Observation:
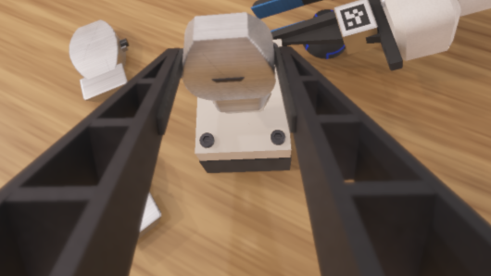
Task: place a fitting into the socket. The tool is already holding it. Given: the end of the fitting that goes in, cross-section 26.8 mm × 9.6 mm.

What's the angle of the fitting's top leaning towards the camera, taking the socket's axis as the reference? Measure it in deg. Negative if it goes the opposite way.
-2
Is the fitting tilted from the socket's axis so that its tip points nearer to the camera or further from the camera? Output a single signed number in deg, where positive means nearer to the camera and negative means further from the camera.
2
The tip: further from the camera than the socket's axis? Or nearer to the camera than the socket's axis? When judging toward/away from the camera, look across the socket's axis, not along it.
Nearer
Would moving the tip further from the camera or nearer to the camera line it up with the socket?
Further
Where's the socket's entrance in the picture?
x=243, y=102
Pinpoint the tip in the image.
x=239, y=101
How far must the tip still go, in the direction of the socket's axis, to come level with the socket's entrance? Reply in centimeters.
2.6 cm
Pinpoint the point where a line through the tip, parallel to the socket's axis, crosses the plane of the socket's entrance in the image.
x=244, y=122
